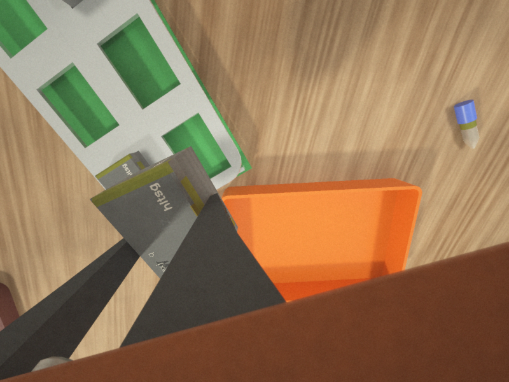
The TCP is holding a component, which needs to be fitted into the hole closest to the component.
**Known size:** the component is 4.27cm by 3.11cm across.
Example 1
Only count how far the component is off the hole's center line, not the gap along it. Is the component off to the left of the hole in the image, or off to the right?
It's off to the right.

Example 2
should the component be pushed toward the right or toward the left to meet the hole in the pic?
toward the left

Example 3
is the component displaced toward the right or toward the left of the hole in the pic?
toward the right

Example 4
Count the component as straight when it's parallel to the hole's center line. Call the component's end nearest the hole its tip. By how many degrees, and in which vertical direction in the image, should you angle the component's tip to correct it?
7° down

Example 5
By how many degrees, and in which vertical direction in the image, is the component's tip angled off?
7° up

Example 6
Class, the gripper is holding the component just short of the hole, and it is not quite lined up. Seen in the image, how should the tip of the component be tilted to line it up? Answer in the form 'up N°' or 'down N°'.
down 7°

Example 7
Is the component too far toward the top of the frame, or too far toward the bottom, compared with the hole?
Too far toward the bottom

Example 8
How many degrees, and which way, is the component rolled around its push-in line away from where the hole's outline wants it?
5° clockwise.
